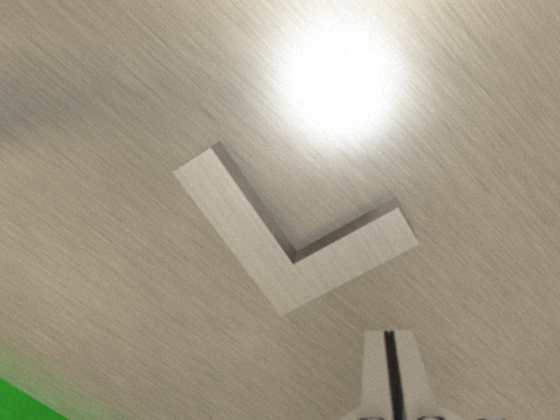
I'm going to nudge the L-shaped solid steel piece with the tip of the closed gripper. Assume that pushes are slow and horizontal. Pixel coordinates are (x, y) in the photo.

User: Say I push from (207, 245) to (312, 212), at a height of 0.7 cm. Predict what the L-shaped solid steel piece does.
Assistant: It slides, and turns clockwise by about 30° (seen from above).

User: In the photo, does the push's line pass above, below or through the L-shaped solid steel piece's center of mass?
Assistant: Above it
